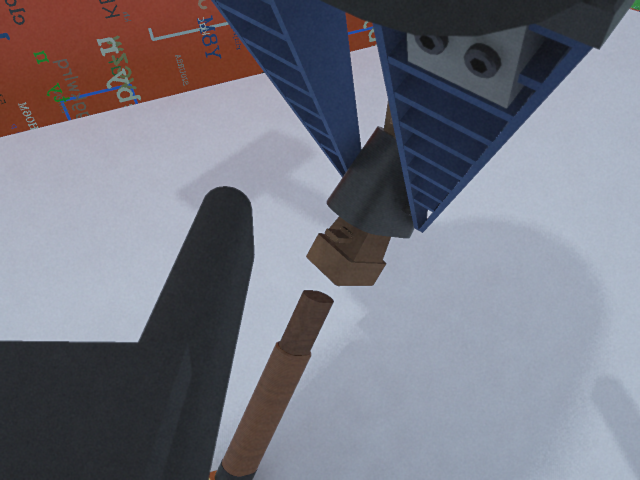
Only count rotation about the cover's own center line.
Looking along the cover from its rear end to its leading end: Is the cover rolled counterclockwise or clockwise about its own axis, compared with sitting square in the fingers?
clockwise
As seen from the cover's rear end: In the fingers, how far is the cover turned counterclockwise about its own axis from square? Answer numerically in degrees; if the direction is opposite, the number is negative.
-15
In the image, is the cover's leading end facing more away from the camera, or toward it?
away
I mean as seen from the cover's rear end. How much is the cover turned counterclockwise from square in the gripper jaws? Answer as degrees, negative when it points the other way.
-15
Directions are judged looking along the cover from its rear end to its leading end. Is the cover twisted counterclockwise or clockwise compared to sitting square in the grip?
clockwise
